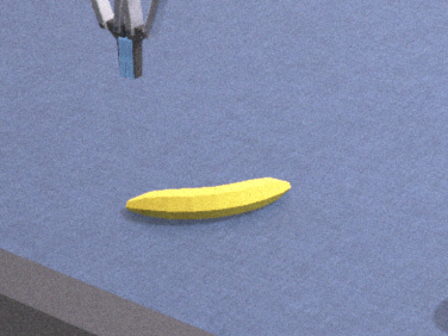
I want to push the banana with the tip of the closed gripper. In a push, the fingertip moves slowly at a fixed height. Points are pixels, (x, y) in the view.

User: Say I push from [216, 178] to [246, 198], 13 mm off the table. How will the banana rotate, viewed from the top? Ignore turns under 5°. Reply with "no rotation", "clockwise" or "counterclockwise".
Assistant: clockwise
